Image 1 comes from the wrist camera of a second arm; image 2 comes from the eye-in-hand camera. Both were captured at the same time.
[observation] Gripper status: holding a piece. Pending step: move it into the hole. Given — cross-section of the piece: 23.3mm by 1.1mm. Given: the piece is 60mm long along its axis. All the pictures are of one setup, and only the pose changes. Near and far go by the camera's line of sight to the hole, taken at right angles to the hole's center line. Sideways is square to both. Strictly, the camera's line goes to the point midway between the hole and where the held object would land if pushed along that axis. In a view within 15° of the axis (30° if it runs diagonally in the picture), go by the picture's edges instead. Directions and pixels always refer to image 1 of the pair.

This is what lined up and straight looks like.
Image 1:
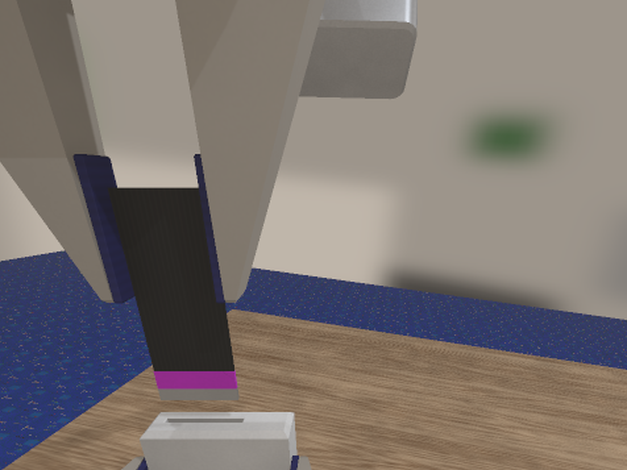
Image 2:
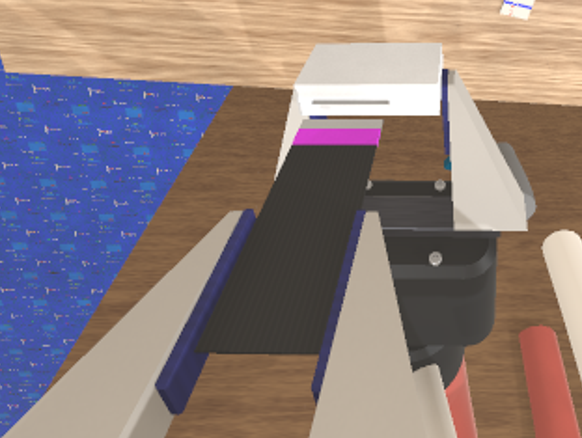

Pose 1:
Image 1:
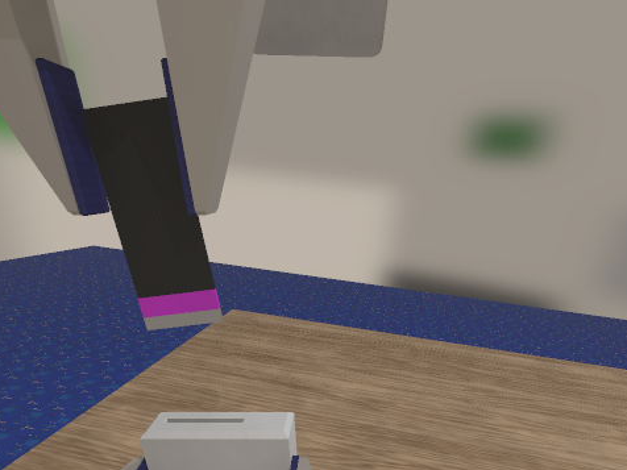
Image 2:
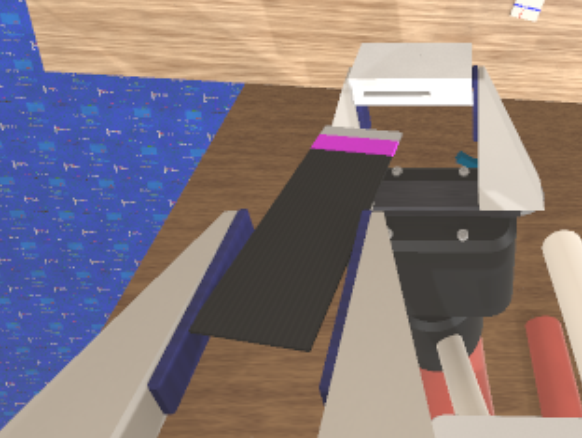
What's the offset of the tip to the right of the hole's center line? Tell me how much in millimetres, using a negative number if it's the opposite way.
0
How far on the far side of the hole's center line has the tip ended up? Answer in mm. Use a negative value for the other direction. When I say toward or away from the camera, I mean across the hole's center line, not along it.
10
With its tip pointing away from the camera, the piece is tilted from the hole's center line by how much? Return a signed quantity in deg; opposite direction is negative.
-8.5
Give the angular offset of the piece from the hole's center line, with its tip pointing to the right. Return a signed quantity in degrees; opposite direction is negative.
3.5
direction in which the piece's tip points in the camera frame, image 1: [0.12, 0.95, 0.28]

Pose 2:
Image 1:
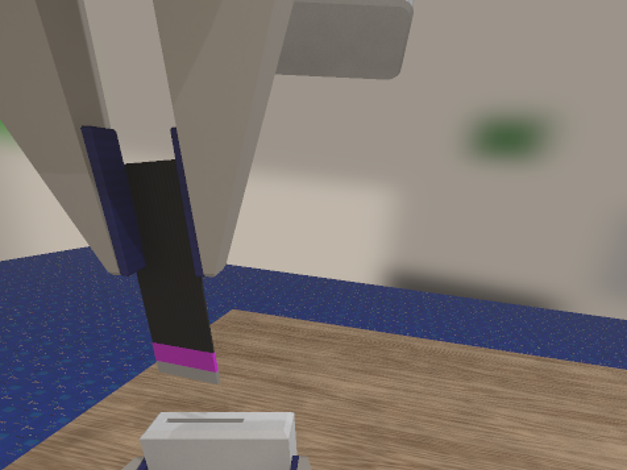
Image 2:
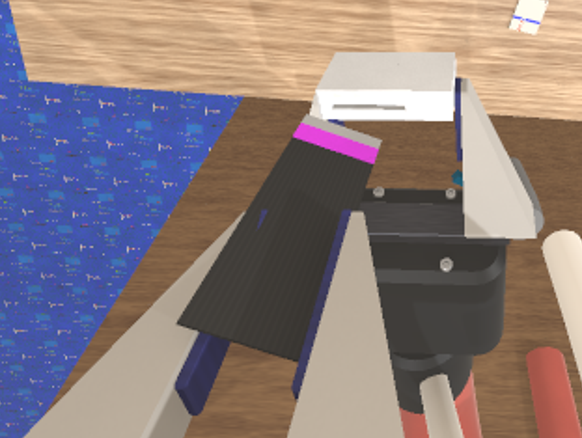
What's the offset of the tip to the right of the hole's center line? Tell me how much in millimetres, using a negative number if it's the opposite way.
-2
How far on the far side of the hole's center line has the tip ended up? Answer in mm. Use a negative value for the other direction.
4
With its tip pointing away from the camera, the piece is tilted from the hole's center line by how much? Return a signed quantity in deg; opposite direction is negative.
-3.4
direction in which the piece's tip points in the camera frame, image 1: [0.03, 0.94, 0.33]

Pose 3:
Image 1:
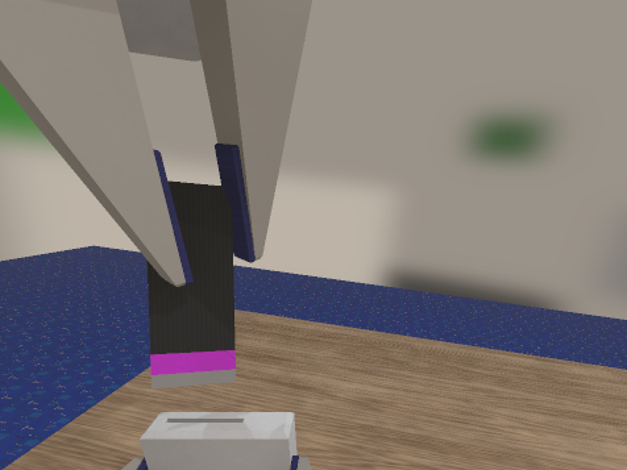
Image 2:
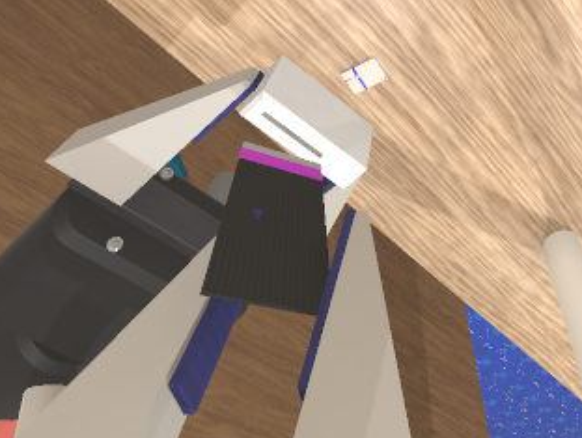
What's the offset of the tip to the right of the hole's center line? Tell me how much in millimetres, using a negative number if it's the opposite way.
0
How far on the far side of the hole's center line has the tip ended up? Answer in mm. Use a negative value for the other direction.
2
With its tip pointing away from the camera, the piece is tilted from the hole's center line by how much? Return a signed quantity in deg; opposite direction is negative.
-16.8
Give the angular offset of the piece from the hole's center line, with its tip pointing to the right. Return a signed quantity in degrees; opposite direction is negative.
-8.6
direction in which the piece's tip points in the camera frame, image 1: [0.00, 1.00, 0.06]

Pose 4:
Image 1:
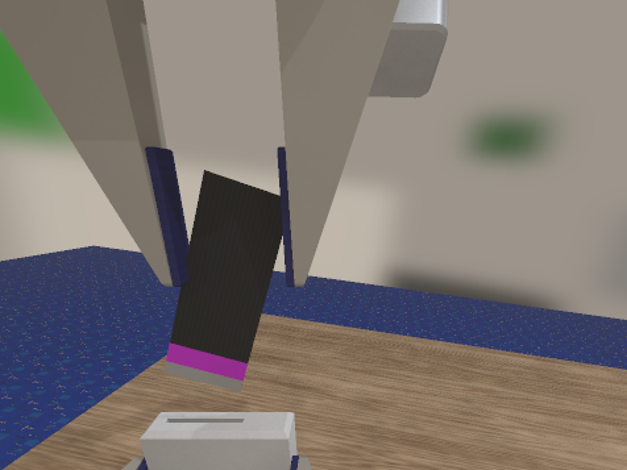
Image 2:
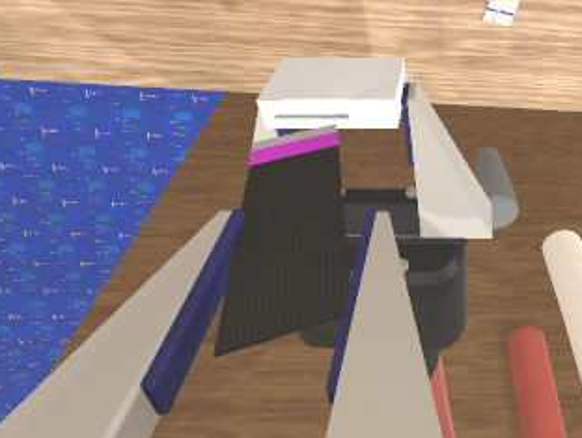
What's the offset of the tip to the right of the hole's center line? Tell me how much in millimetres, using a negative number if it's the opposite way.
2
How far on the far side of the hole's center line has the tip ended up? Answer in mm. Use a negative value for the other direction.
3
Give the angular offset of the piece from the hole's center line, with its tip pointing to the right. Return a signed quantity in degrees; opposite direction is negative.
-19.1
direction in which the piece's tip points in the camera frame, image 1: [-0.31, 0.92, 0.25]

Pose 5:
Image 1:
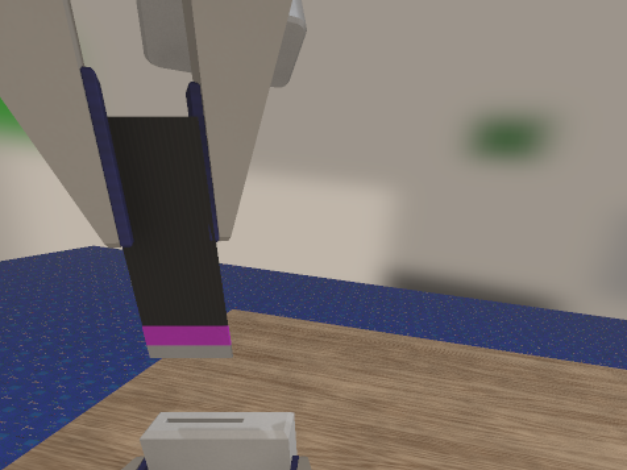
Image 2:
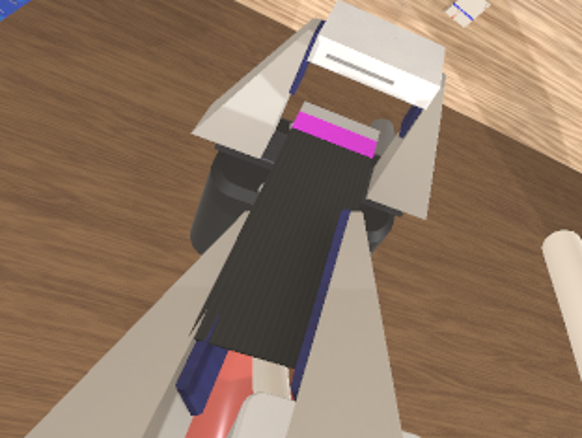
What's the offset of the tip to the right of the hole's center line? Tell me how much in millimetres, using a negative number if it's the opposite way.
0
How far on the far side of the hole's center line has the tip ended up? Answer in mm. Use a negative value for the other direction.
0
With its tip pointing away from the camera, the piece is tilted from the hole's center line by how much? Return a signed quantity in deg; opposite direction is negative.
0.0
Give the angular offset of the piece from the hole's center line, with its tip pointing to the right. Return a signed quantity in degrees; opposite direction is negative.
0.0
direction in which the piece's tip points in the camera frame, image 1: [0.00, 0.93, 0.38]
